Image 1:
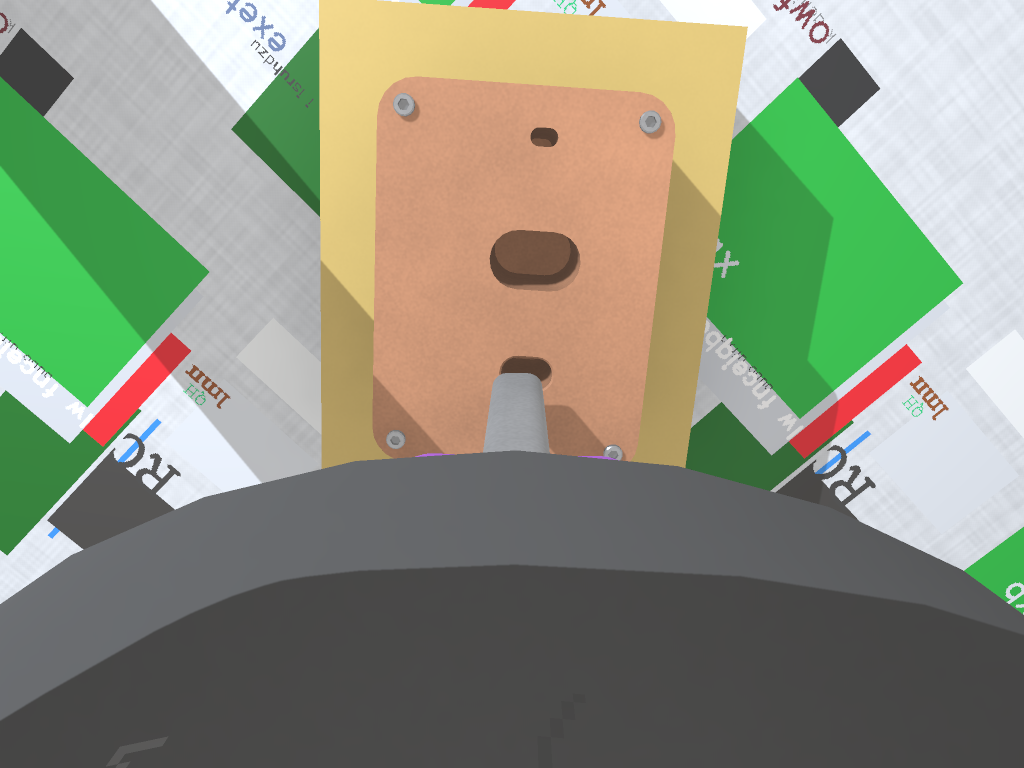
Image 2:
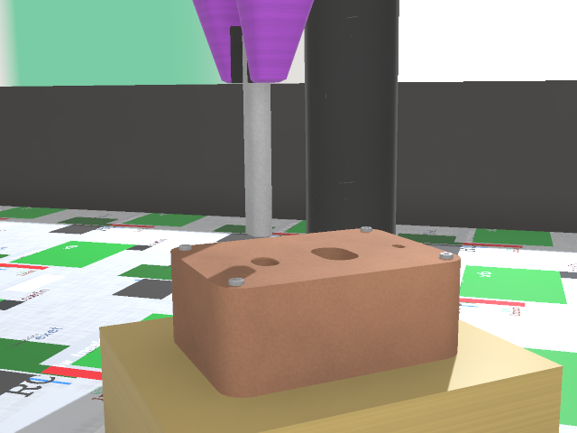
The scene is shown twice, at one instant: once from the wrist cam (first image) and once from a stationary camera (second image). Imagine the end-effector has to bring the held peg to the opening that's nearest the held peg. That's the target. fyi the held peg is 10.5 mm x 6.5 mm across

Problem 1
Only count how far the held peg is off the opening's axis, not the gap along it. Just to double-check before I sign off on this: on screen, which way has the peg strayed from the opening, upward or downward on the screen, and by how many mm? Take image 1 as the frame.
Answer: Downward, 0.8 mm

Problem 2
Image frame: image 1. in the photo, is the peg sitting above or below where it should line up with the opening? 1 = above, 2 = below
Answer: 2

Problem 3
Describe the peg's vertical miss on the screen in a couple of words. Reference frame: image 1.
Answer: Too far down

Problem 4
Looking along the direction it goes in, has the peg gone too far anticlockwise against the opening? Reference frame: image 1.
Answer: Yes

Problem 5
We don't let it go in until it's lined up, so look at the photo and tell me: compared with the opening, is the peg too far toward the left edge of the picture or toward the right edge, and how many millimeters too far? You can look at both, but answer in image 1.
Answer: Toward the left edge, 2.0 mm

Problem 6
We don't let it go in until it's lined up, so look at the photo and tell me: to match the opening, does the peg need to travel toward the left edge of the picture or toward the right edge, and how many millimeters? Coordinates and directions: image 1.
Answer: Toward the right edge, 2.0 mm

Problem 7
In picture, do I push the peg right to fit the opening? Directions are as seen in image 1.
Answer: Yes
